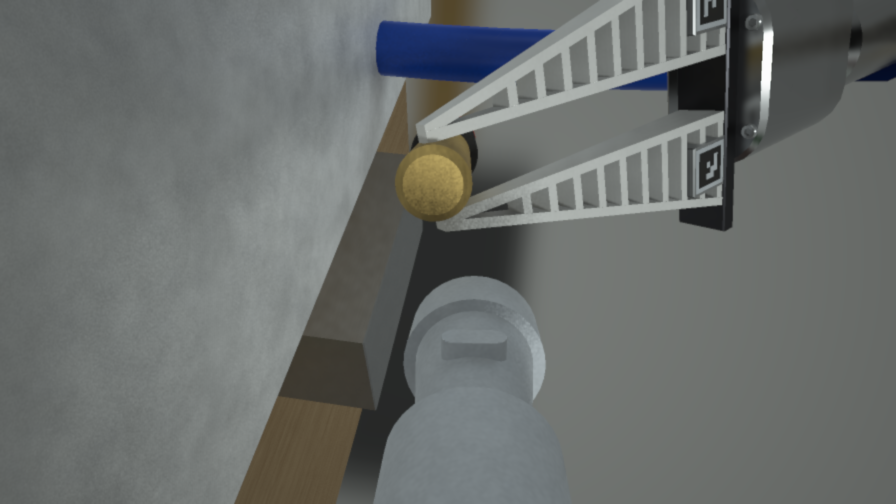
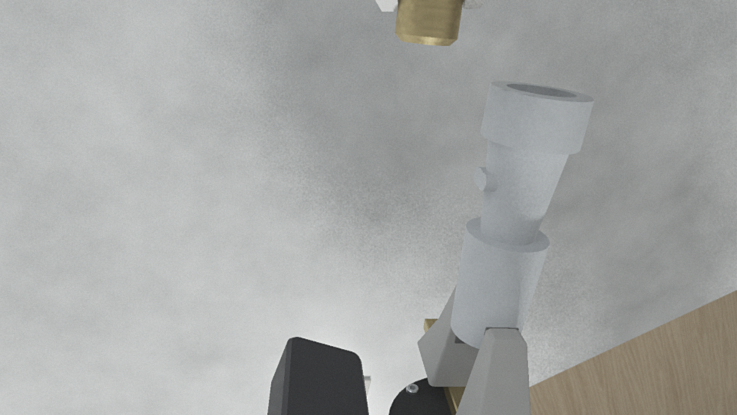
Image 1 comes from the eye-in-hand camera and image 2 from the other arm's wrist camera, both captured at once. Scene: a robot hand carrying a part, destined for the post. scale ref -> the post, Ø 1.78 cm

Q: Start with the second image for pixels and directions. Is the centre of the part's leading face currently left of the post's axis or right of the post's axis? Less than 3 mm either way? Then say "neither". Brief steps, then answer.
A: Leading end at [541, 90], post at [425, 43]
Gap along the axis ≈ 9.1 mm
Pushed straight on, it lands at [548, 56]
Its miss has a component of 123.6 px right
Scale that way ≈ 3.65 px/mm
Offset = 123.6 / 3.65 = 33.9 mm
So: right
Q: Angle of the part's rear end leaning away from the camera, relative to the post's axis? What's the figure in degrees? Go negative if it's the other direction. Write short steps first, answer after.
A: Leading end at [541, 90]
50 mm back along its center line: [503, 249]
If it were straight, that would be at [507, 250]
The difference has a component of 1.0 px farther from the camera
At about 1.29 px/mm, that's 1.0 / 1.29 = 0.8 mm
Its rear end leans asin(0.8 / 50) = 1° that way, so its leading end points closer to the camera
So: +1
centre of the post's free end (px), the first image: [433, 185]
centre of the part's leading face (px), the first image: [474, 334]
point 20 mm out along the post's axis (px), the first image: [426, 202]
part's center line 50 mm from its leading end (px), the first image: [472, 494]
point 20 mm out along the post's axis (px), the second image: [416, 113]
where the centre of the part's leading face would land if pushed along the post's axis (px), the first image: [473, 318]
